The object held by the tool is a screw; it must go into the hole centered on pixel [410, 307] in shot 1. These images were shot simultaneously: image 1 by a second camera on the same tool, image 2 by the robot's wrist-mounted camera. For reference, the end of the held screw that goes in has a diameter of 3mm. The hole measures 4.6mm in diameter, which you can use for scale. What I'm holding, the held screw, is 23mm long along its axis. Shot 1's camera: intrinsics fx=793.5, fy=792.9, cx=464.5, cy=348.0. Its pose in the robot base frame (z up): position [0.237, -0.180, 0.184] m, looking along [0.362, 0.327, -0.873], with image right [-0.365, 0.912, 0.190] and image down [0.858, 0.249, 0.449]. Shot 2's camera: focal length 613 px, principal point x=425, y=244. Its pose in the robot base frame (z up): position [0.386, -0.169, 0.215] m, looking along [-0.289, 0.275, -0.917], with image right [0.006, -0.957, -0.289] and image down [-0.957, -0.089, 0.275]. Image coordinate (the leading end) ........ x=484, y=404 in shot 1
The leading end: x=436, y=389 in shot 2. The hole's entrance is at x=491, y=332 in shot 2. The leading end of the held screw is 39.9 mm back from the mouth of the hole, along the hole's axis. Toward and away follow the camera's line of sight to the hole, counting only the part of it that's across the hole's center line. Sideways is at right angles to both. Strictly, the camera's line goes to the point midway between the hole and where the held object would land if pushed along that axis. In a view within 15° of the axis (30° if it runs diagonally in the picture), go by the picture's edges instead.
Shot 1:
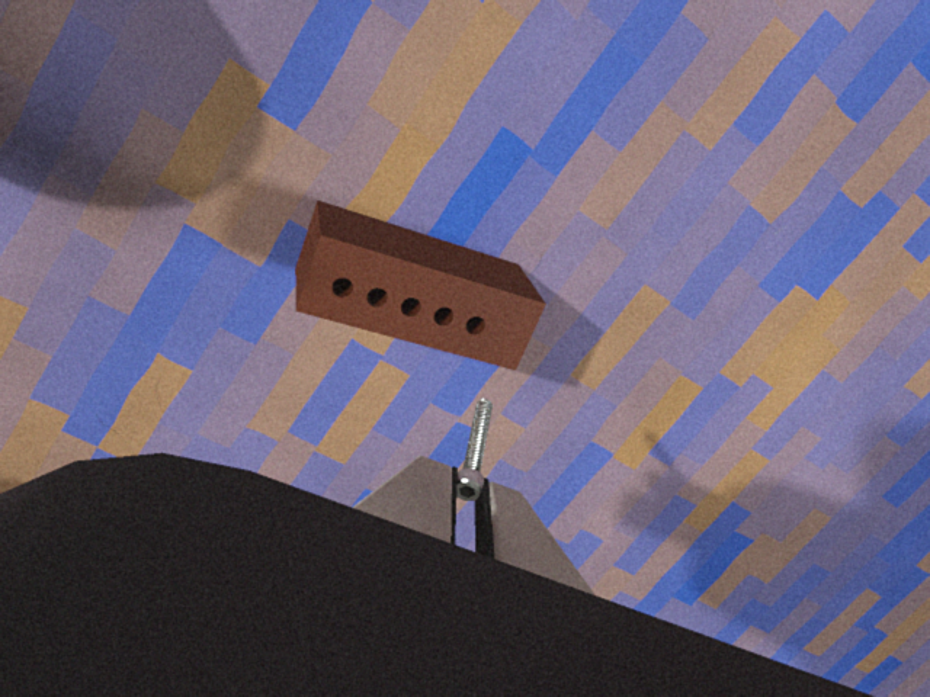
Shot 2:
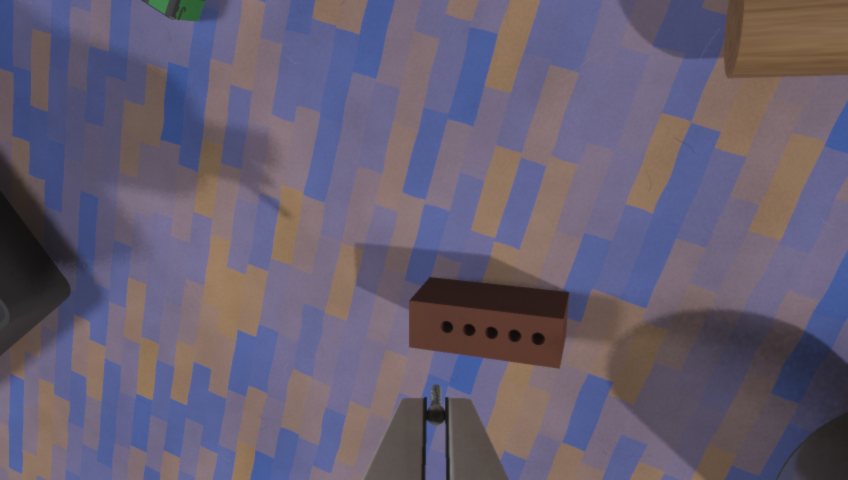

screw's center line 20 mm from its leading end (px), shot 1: x=469, y=480
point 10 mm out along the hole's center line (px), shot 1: x=417, y=326
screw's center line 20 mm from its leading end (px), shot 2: x=436, y=413
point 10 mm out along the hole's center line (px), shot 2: x=485, y=345
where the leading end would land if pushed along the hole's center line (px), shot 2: x=467, y=332
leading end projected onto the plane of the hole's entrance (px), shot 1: x=446, y=313
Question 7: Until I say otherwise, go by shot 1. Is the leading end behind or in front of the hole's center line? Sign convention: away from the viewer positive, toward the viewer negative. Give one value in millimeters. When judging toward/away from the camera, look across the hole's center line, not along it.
4
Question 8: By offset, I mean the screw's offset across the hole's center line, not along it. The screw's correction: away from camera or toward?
Toward the camera.
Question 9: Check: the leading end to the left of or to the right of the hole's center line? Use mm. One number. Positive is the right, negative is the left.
7
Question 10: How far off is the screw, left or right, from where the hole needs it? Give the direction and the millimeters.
7 mm right
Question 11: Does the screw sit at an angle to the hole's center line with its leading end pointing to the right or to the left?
right
